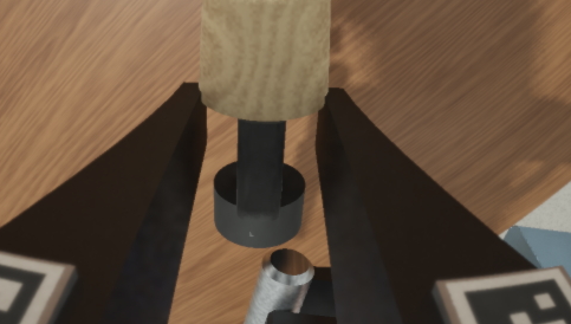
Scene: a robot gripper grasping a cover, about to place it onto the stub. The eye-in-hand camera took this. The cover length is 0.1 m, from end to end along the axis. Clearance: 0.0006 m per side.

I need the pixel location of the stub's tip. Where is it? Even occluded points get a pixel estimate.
x=289, y=261
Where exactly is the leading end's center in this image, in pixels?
x=257, y=220
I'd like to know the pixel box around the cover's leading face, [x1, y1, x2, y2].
[214, 195, 301, 249]
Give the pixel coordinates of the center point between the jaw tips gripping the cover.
x=262, y=115
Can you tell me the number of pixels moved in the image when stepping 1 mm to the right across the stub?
3.6
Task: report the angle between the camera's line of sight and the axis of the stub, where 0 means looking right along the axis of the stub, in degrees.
50
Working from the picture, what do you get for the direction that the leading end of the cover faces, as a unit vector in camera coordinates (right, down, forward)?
[-0.03, 0.94, 0.35]
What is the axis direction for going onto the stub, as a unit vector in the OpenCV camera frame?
[-0.19, 0.93, 0.31]
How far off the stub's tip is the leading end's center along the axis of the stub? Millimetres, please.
5 mm
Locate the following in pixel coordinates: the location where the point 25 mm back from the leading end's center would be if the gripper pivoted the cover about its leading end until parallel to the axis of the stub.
x=276, y=146
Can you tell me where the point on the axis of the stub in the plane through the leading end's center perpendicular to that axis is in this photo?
x=293, y=249
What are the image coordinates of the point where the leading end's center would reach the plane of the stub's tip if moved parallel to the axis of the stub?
x=254, y=231
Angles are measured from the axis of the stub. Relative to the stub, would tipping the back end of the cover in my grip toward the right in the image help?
Yes
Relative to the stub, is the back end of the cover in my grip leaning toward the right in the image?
No
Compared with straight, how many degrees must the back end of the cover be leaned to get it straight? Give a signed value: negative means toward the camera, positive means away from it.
+4°
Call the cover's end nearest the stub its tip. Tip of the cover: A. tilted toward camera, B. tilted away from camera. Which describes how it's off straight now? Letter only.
B
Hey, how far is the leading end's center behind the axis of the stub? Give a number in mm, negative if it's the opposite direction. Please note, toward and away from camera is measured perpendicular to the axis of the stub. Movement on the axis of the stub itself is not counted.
9
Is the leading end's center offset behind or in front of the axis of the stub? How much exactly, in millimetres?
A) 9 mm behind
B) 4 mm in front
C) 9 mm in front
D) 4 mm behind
A
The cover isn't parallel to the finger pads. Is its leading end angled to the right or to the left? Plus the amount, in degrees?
0°
